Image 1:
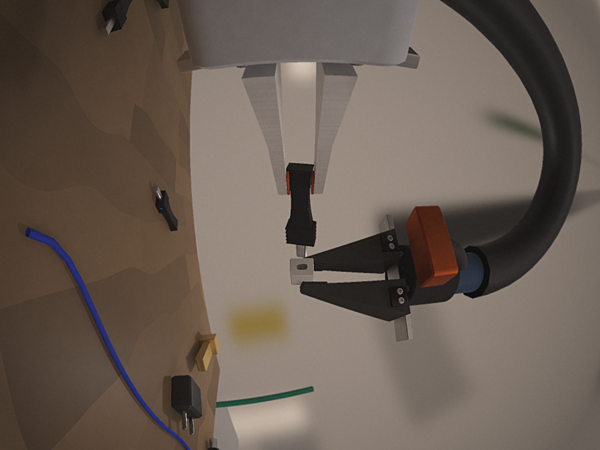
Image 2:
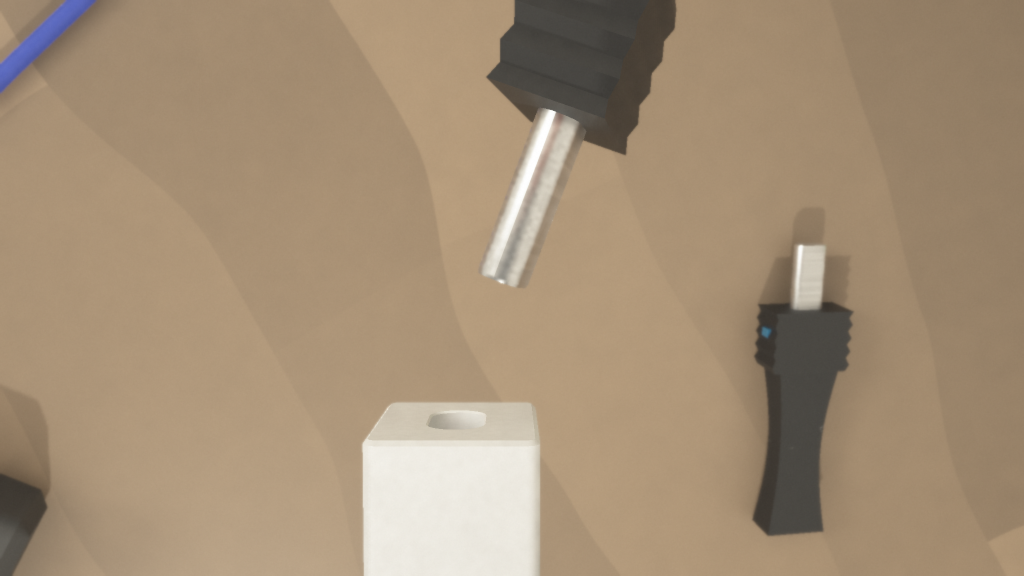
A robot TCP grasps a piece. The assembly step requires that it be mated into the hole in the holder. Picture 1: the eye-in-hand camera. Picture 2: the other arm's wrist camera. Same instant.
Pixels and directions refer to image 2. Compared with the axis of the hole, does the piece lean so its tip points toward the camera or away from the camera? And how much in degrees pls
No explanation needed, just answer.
0.8° away

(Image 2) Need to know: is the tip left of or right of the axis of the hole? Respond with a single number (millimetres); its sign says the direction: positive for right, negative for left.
4.1

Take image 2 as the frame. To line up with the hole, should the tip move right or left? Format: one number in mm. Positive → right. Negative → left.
-4.1

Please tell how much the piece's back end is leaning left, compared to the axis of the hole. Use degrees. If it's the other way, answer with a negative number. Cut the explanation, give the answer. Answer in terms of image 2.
-20.7

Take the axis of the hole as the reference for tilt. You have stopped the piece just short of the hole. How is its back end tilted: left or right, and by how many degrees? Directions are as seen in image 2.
Right, 20.7°

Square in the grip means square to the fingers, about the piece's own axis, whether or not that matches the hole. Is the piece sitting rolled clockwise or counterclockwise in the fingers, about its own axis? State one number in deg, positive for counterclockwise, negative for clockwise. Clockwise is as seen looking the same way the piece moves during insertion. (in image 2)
-12.3

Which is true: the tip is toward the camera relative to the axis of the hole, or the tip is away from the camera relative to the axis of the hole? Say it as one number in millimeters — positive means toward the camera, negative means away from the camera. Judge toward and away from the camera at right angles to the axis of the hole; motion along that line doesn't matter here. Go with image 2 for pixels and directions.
-0.1

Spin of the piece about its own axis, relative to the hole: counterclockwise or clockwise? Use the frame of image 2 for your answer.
clockwise

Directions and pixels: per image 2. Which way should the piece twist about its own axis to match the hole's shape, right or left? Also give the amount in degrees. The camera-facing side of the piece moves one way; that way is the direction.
12.4° right
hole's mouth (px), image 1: [301, 266]
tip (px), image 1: [301, 255]
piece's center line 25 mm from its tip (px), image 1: [301, 229]
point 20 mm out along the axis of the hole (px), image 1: [301, 256]
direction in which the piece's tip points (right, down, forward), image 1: [0.01, 0.78, 0.63]
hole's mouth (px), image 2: [456, 419]
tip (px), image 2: [502, 280]
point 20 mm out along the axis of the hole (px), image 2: [456, 196]
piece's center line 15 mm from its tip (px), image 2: [562, 122]
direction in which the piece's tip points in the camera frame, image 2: [-0.35, 0.93, 0.06]
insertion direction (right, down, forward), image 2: [0.00, 1.00, 0.06]
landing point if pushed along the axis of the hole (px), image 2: [502, 419]
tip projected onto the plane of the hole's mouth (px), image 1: [301, 261]
